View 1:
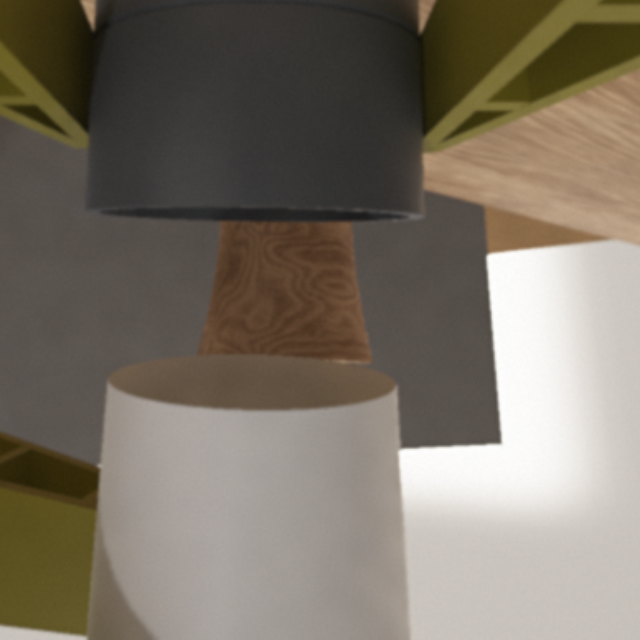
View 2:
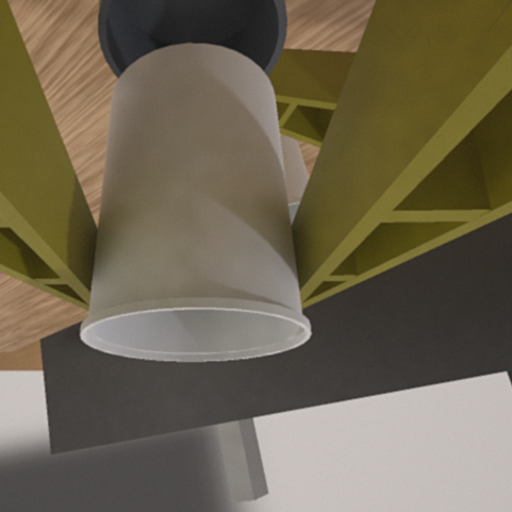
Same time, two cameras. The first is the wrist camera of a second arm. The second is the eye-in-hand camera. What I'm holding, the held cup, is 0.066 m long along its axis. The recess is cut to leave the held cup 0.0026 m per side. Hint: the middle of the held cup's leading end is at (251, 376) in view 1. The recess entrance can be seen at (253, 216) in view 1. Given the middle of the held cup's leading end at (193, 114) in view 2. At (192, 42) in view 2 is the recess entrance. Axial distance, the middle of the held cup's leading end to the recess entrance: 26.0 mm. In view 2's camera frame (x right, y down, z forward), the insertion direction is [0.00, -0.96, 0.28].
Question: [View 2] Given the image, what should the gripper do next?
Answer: It's lined up and straight, so push it straight in.
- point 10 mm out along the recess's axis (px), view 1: (252, 276)
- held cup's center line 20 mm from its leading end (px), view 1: (249, 508)
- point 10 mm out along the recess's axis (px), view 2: (192, 68)
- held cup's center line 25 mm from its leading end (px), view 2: (193, 192)
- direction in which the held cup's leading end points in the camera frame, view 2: [0.00, -0.96, 0.28]
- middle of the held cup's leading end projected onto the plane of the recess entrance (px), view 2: (192, 42)
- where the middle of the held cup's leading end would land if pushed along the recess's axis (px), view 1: (253, 216)
